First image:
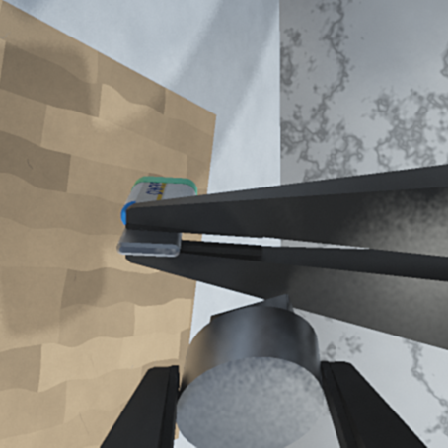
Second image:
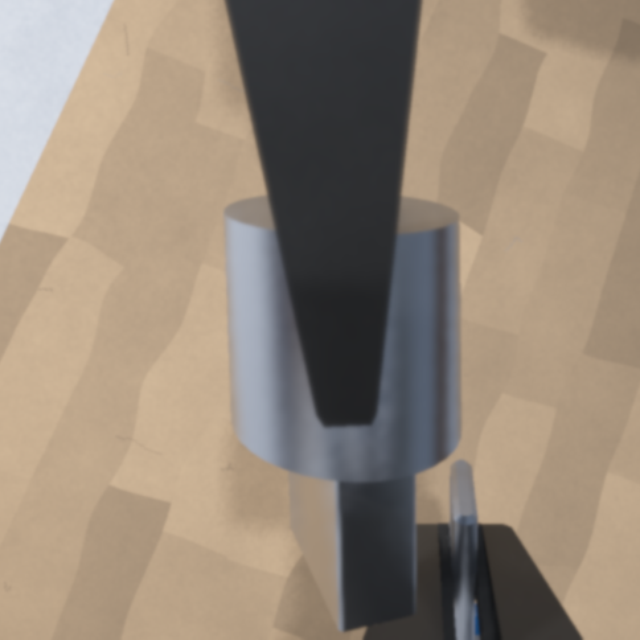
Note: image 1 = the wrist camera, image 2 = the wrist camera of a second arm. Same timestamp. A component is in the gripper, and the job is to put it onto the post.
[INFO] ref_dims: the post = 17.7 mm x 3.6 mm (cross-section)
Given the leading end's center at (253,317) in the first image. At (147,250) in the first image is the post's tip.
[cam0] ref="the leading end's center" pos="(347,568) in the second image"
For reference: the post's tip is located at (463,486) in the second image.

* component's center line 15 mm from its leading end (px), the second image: (345,450)
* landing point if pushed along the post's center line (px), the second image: (349,624)
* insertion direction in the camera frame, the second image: [0.00, 0.94, 0.35]
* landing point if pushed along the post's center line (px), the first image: (251,304)
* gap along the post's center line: 8 mm
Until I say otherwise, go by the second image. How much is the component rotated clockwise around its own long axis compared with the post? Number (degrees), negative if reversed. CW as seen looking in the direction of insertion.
-22
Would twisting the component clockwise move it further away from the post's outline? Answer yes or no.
No
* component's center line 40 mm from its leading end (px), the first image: (248,402)
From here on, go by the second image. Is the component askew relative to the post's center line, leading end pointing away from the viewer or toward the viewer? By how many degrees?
toward, 5°
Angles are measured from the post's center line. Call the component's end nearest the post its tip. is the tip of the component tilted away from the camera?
no
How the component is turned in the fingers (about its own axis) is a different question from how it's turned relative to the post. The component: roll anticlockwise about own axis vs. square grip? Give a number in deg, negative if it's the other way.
18
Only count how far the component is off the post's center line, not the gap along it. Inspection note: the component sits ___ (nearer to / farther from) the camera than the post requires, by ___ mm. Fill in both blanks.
Nearer to, 30 mm
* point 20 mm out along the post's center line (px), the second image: (465,369)
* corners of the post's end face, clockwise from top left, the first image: (119,246), (175,248), (175,254), (119,252)
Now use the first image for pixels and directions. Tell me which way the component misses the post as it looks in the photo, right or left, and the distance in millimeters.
Right, 30 millimeters
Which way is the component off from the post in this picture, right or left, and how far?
Right, 30 mm
